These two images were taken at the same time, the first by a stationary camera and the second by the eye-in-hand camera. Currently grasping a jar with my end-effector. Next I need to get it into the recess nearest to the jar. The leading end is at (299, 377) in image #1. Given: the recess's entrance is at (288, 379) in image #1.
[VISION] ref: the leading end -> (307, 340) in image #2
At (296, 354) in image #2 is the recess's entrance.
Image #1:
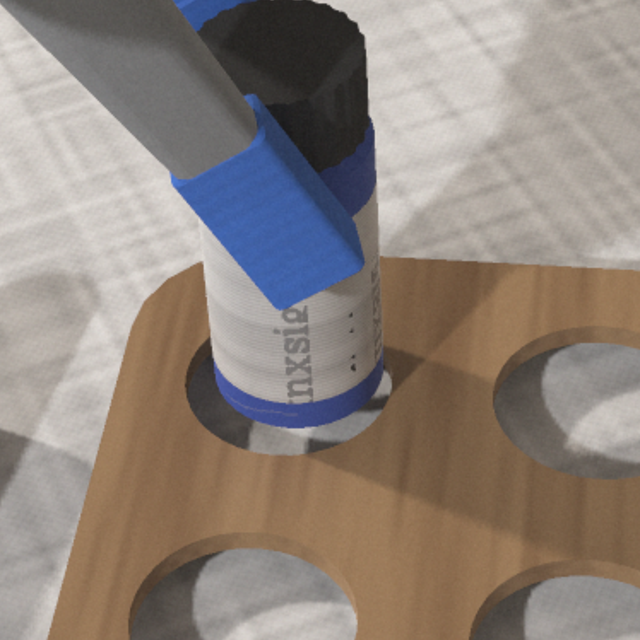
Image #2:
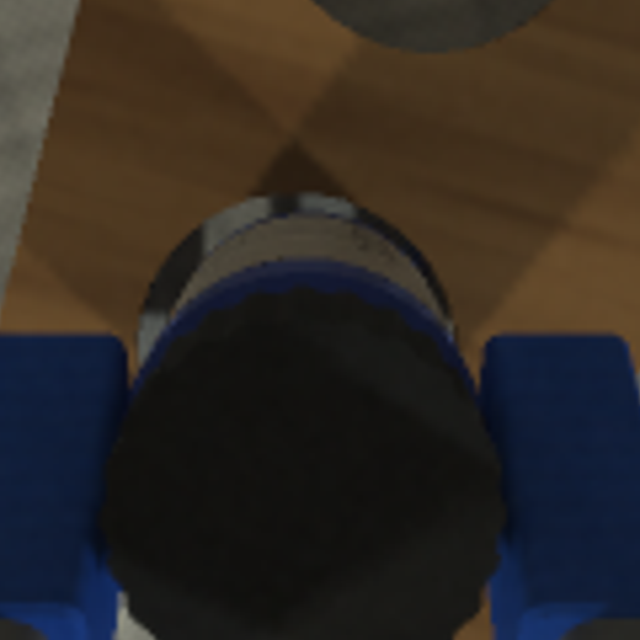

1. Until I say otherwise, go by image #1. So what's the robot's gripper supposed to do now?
It's lined up and straight, so push it straight in.
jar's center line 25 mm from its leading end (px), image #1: (290, 244)
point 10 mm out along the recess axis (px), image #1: (284, 328)
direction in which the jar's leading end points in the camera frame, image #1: [0.11, 0.77, 0.63]
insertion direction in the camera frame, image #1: [0.11, 0.77, 0.63]
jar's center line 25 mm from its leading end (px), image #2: (306, 396)
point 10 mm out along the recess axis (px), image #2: (295, 375)
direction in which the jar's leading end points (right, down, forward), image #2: [0.00, -0.20, 0.98]
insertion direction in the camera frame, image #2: [0.00, -0.20, 0.98]
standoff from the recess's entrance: 1.2 mm
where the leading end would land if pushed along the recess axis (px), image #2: (307, 337)
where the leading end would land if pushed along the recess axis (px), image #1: (300, 382)
